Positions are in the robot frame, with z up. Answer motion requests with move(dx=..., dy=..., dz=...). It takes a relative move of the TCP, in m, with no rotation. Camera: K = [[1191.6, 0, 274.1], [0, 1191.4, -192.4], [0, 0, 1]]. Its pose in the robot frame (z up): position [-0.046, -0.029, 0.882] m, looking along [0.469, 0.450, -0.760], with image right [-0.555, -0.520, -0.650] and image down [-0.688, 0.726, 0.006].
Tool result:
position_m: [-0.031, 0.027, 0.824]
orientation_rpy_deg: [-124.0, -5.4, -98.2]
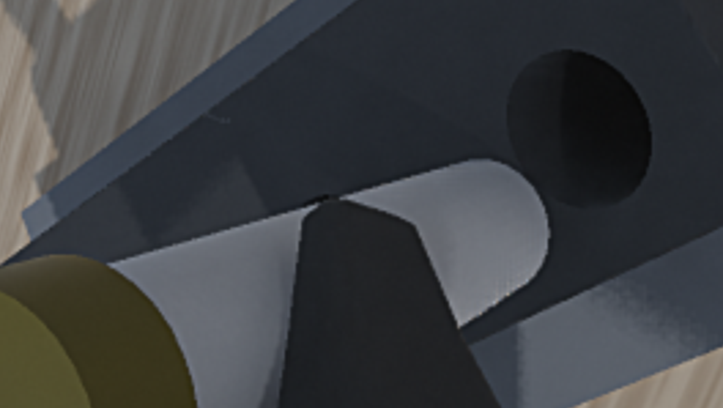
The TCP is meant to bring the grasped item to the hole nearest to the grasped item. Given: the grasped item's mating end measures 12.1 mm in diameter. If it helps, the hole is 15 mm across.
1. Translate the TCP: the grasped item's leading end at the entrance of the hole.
move(dx=0.002, dy=-0.011, dz=-0.006)
